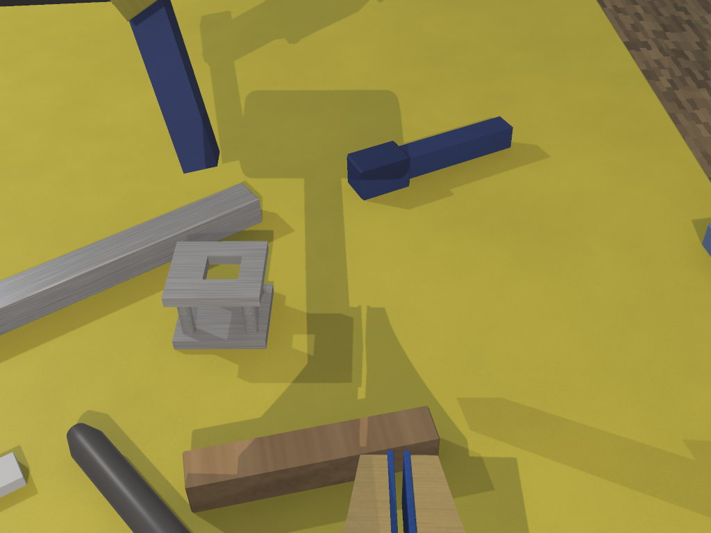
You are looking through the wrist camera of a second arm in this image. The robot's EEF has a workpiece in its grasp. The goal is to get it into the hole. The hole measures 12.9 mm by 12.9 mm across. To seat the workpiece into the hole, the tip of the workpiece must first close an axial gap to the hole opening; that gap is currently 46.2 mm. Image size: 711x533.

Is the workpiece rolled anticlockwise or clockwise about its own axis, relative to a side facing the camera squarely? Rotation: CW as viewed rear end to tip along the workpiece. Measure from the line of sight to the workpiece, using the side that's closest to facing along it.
clockwise
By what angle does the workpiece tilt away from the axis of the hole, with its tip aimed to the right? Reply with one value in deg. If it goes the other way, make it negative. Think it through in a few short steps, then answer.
Tip at [202, 162]
50 mm back along its center line: [151, 14]
If it were straight, that would be at [177, 20]
The difference has a component of 24.7 px to the left
At about 3.45 px/mm, that's 24.7 / 3.45 = 7.2 mm
Its rear end leans asin(7.2 / 50) = 8° that way, so its tip points to the right
So: +8
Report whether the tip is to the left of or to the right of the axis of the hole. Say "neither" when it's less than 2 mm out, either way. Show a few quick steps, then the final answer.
Tip at [202, 162], hole at [222, 267]
Gap along the axis ≈ 46.2 mm
Pushed straight in, it lands at [220, 266]
Its miss has a component of 2.1 px to the left
Scale that way ≈ 2.76 px/mm
Offset = 2.1 / 2.76 = 0.8 mm
So: neither
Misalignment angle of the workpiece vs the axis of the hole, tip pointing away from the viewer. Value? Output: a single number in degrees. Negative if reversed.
-10
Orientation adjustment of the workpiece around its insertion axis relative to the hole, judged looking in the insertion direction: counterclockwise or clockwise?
clockwise
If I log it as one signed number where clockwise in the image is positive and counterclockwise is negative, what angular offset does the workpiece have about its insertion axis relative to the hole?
-6°
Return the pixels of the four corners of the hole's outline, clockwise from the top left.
[207, 255], [242, 255], [237, 279], [202, 279]
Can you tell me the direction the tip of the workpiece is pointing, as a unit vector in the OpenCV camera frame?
[0.20, 0.82, 0.54]
